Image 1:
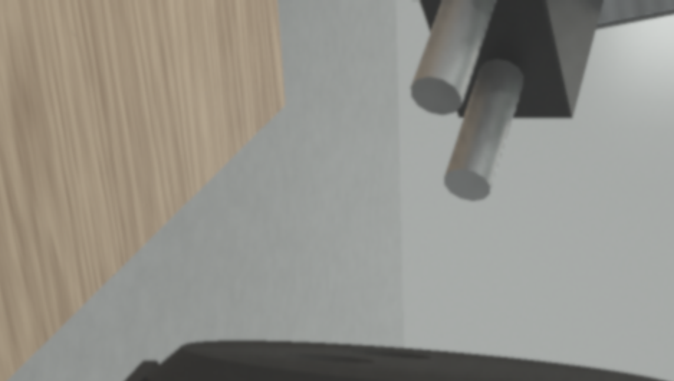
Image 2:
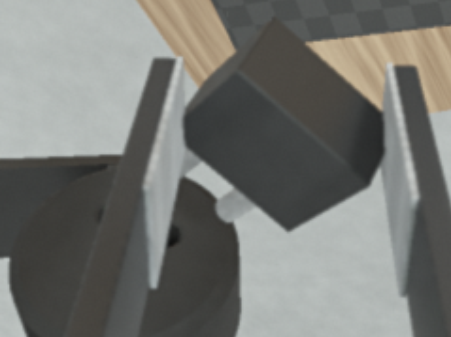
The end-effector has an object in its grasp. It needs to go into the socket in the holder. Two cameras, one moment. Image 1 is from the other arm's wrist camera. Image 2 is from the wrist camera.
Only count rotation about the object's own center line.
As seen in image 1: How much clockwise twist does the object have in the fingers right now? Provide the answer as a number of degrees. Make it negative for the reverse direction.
-26.1
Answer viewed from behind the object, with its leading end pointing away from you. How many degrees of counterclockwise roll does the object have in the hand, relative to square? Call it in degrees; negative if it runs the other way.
-26.1
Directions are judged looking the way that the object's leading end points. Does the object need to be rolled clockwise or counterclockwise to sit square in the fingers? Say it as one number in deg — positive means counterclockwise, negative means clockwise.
+26.1
